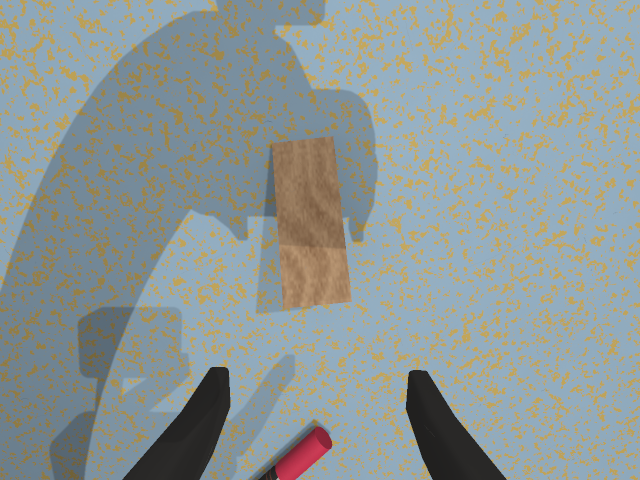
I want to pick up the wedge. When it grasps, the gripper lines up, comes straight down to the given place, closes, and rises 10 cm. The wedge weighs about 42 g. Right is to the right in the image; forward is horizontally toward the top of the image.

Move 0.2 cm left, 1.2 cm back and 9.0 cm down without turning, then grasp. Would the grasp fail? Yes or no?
Yes
